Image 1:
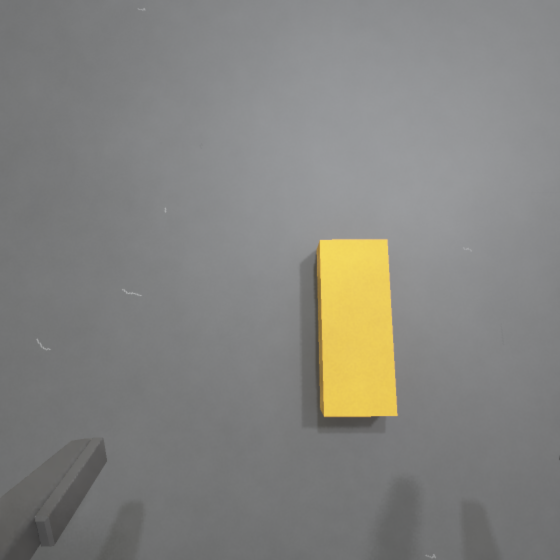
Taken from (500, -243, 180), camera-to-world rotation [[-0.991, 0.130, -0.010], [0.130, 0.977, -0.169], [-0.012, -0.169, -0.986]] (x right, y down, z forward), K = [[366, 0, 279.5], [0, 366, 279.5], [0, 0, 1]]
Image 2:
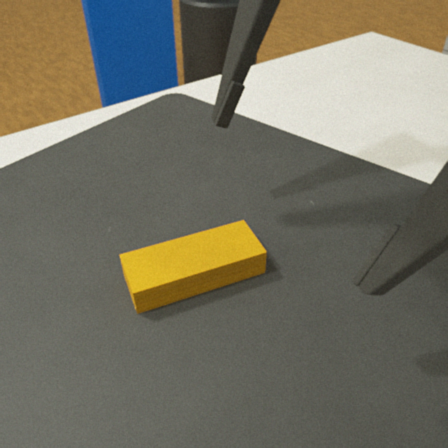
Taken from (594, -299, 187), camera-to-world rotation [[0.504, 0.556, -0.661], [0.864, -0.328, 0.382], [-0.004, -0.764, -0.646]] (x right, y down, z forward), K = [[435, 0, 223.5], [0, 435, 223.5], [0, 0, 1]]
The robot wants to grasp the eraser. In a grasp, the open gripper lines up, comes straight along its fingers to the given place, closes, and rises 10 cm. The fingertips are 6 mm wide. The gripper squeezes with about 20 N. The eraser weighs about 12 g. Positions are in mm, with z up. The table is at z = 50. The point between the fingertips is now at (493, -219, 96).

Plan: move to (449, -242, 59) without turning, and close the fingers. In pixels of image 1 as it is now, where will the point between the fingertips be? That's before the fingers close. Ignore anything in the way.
(438, 323)

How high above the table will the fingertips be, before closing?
9 mm

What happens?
It's held firmly, and lifts cleanly.

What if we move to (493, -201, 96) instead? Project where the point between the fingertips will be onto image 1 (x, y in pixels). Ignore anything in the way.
(345, 543)

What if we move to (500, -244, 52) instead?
(282, 340)

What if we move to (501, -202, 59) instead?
(296, 476)

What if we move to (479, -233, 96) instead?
(382, 375)

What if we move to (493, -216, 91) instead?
(329, 458)

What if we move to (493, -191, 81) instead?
(341, 553)
